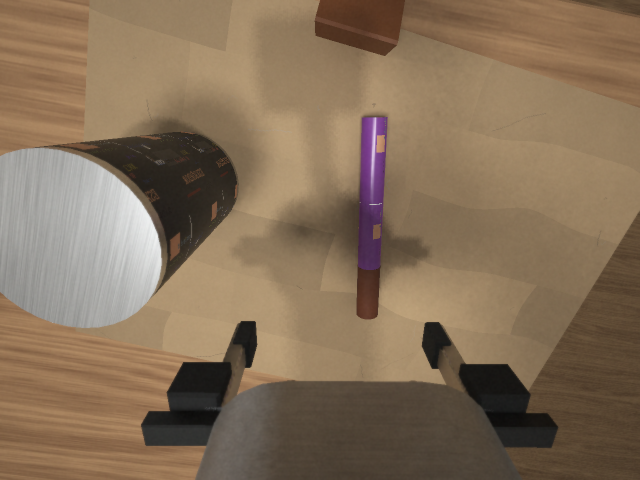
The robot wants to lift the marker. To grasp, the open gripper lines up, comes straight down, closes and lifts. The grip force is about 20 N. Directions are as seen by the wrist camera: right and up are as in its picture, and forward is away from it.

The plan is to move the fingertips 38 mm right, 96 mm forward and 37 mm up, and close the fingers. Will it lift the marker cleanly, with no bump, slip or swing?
Yes.

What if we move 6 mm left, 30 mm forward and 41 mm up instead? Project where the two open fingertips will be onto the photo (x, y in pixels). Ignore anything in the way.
[255, 239] and [393, 240]
